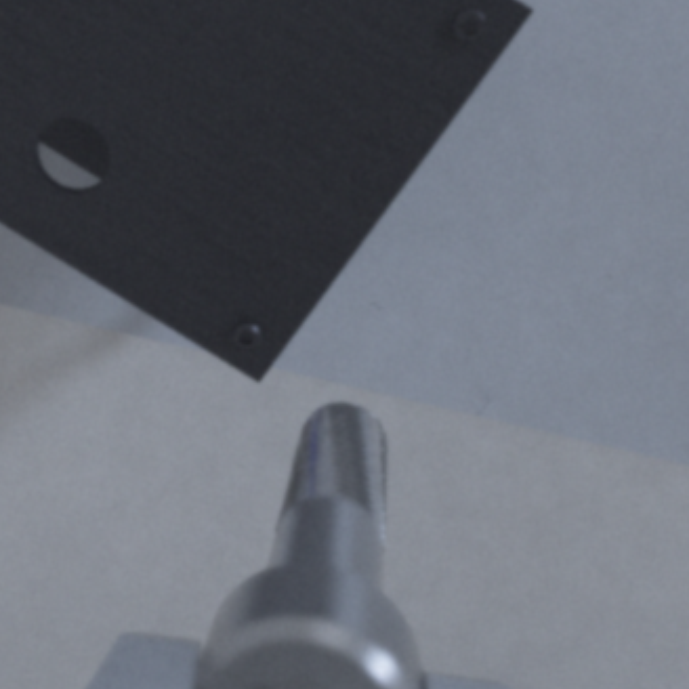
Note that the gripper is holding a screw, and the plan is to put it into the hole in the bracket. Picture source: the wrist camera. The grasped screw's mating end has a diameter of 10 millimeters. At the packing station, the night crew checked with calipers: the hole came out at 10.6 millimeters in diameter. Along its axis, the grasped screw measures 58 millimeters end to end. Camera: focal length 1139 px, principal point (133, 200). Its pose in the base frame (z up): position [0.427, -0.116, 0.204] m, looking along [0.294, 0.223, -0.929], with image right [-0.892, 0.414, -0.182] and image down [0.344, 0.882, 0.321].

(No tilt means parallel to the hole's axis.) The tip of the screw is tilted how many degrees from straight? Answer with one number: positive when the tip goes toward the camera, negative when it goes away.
-10°
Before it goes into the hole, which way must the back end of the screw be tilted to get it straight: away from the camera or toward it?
The back end must be tilted 10° away from the camera.
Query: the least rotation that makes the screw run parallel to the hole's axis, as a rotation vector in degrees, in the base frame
[-11, 2, 0]
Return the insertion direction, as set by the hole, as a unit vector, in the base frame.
[0.00, 0.00, -1.00]
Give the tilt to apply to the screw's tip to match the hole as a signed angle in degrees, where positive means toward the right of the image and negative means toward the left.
-6°
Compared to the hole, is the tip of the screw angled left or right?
Right.
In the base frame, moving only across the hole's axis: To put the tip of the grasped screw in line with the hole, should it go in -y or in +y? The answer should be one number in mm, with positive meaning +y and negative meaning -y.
-37.5
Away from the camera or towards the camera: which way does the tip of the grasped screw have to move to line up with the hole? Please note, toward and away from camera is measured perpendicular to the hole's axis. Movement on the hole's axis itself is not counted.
Towards
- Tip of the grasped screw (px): (343, 441)
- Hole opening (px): (72, 155)
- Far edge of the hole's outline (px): (62, 190)
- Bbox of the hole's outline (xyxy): [34, 118, 110, 192]
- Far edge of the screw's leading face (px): (329, 478)
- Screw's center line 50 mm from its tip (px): (311, 672)
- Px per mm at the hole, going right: 7.3
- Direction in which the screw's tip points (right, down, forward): [0.23, -0.13, 0.97]
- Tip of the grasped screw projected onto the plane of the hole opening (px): (345, 336)
